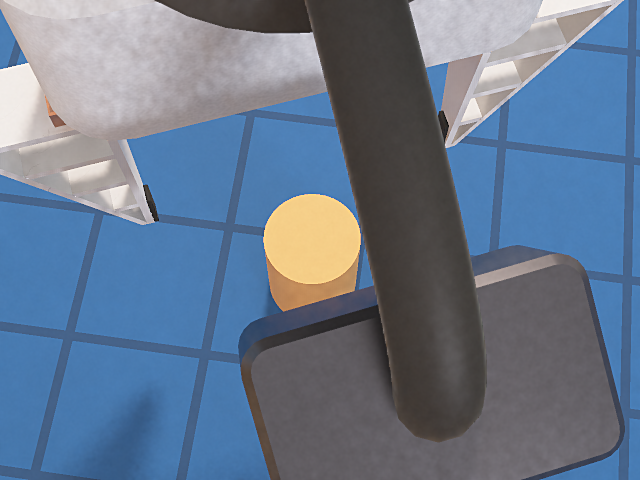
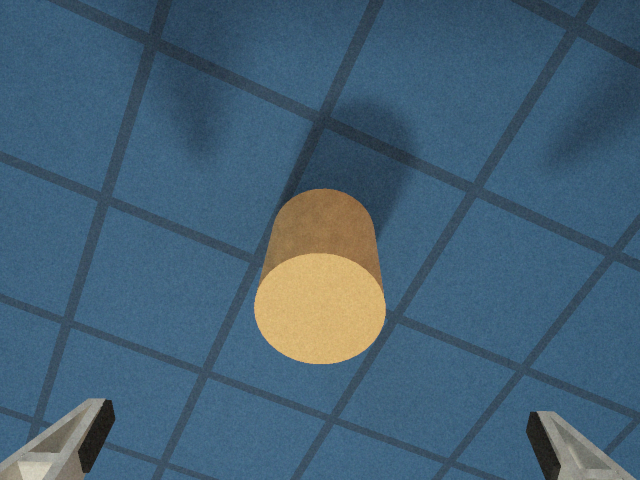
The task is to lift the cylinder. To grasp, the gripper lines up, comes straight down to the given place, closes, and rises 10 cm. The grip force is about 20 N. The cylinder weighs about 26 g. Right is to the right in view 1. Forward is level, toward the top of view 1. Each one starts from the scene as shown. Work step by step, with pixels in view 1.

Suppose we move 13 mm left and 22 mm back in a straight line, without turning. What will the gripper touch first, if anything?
Path of the gripper's tip: (298, 176) to (254, 245)
Height above the table: 61 mm to 61 mm
Nothing is in the way.
Answer: Nothing

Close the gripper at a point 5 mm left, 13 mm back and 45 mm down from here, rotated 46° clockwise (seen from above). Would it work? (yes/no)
Open fingertips: (177, 211) and (397, 331)
Their height above the table: 16 mm
Way in: clear.
The fingers overlap it by 24 mm from their tips.
Width at the pads: 28 mm
Once gripped, the pads press on it about 15° from head-on.
Weight: about 26 g
Center of mass: (312, 260), 6 mm horizontally from the middle of where it's gripped
The pads can hold that.
Answer: yes

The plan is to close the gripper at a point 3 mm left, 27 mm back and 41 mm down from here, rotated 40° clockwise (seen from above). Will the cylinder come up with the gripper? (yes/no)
Open fingertips: (173, 254) and (412, 356)
Their height above the table: 19 mm
Way in: clear.
The fingers overlap it by 21 mm from their tips.
They meet a corner or a slope.
That's too steep for friction to hold.
Answer: no
